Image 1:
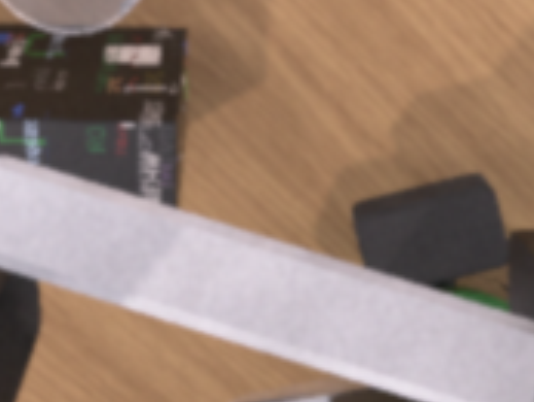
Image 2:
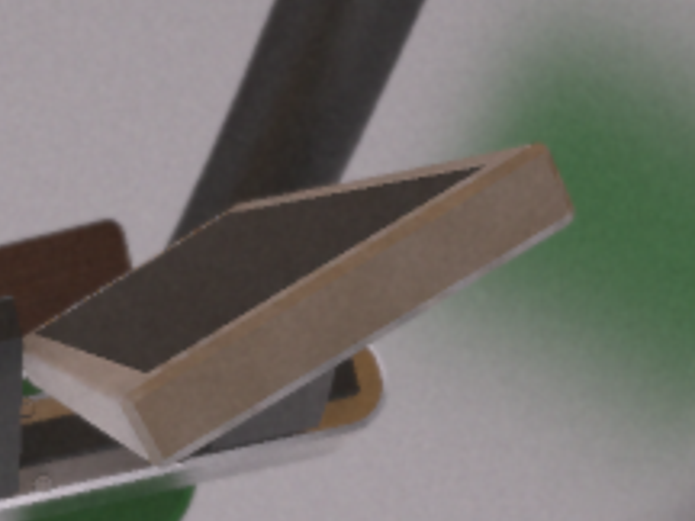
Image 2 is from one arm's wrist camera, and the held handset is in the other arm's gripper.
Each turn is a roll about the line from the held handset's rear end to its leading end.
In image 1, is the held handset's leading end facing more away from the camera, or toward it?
Away
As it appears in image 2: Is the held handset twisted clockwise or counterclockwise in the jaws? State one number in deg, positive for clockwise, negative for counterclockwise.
-19.3
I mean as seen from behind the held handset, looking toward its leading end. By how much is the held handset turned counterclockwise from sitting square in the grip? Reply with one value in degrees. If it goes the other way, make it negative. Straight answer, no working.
-19.3
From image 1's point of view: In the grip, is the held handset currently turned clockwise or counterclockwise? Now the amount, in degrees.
19.3 degrees clockwise
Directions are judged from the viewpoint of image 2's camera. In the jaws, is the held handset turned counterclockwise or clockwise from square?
Counterclockwise
